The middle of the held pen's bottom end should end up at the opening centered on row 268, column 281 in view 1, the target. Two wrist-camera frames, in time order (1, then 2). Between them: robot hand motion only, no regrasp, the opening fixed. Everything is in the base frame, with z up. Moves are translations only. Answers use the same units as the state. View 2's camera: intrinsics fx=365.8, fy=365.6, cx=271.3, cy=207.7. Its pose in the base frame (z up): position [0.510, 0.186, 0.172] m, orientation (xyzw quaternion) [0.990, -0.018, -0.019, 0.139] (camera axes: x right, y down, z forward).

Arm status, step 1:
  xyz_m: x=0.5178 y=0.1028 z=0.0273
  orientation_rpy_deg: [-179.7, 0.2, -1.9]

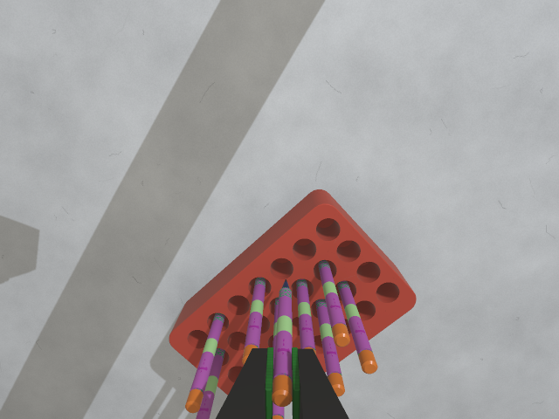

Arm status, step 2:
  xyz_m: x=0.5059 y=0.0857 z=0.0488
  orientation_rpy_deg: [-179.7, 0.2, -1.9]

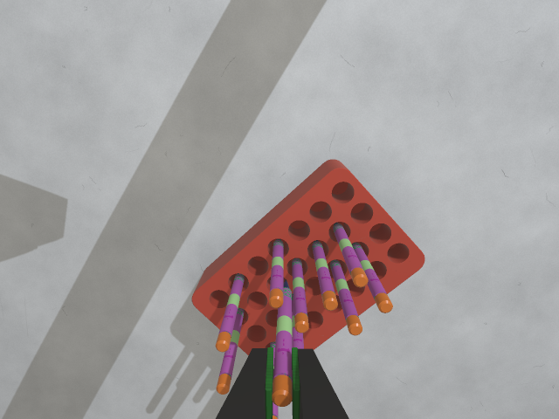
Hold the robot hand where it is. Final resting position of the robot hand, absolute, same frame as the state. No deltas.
x=0.5059 y=0.0857 z=0.0488
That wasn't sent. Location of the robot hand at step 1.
x=0.5178 y=0.1028 z=0.0273
